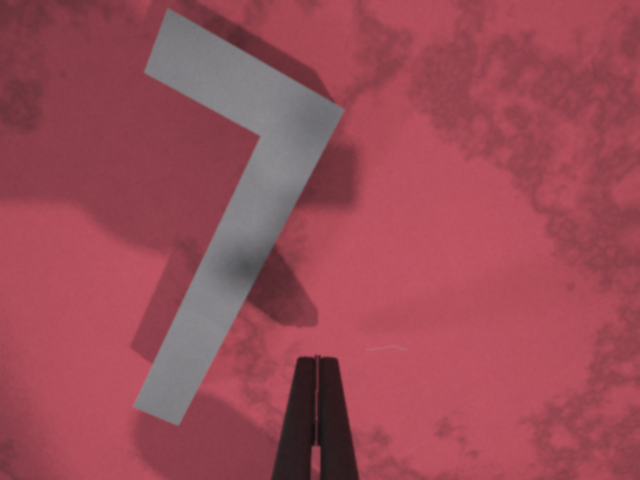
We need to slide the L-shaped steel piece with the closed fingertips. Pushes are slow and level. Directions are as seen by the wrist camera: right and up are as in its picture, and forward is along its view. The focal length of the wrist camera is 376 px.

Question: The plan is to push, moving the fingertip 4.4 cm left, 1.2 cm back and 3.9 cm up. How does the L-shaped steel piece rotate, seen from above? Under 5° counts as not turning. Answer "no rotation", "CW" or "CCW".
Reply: CW

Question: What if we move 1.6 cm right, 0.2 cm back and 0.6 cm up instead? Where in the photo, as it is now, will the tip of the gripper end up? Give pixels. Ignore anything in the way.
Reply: (358, 350)

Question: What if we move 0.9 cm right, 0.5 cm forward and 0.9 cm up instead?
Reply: (338, 338)
